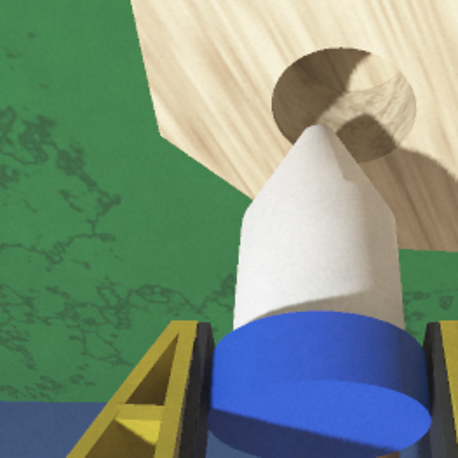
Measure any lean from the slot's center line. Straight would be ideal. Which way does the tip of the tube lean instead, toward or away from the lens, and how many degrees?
Toward the lens, 3°

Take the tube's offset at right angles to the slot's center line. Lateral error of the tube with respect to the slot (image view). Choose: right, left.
Left

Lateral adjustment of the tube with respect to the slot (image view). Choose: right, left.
Right

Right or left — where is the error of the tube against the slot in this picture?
Left

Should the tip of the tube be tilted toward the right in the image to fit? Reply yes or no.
yes

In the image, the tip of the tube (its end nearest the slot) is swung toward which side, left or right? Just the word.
left

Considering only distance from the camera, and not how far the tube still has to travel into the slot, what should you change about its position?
Move it closer to the camera
